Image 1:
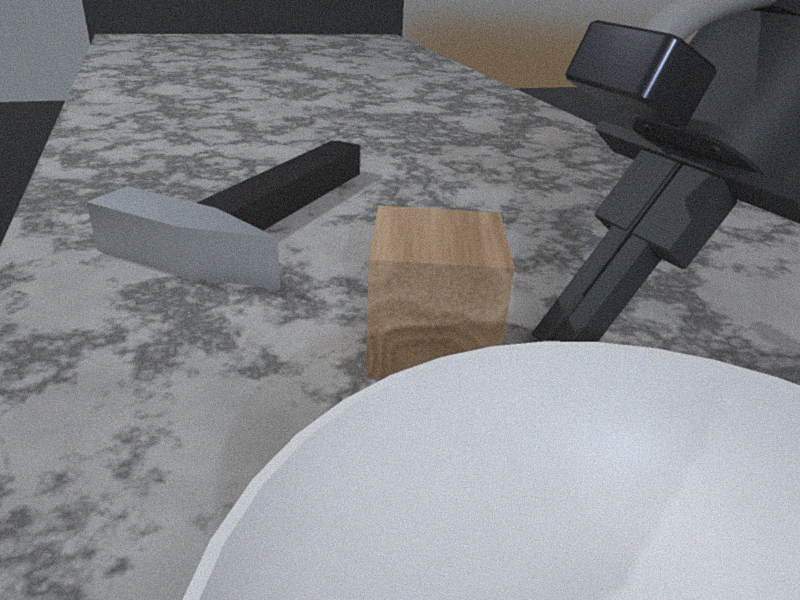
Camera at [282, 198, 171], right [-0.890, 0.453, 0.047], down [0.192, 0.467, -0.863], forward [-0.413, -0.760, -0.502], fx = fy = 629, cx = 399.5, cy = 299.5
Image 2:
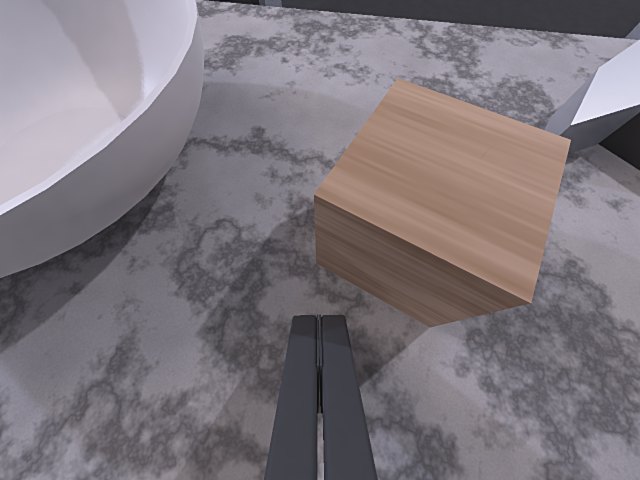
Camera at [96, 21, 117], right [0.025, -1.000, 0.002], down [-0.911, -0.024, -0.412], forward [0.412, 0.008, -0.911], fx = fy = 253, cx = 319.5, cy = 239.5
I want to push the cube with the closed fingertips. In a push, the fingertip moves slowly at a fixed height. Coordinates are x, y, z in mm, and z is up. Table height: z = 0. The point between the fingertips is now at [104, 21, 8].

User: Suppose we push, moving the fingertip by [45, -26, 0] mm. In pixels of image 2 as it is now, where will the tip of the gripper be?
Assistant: [376, 235]

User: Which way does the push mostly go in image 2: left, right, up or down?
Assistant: up

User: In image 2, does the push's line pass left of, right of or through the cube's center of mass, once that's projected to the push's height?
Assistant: Left of it

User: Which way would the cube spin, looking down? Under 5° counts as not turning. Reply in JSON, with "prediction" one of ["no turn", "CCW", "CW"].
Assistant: {"prediction": "CW"}

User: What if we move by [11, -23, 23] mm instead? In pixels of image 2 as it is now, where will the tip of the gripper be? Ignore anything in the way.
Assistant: [387, 296]
